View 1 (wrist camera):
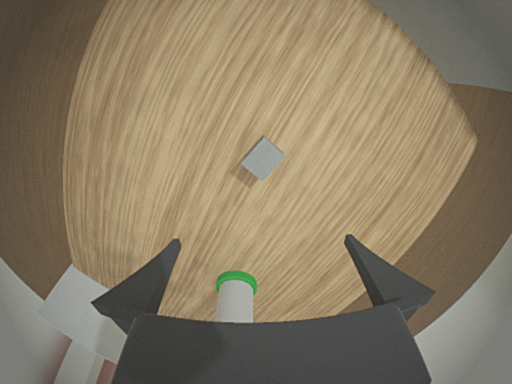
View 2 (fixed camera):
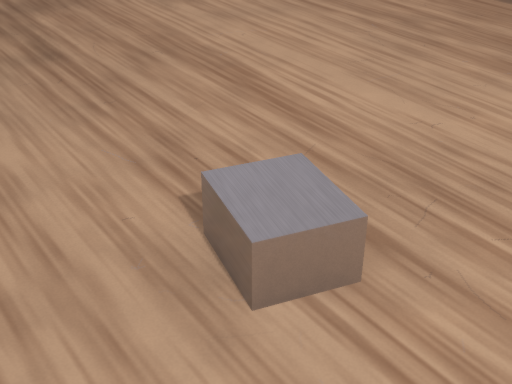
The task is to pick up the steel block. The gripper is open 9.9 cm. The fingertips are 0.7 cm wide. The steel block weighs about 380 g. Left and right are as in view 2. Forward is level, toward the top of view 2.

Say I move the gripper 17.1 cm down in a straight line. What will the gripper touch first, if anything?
Nothing
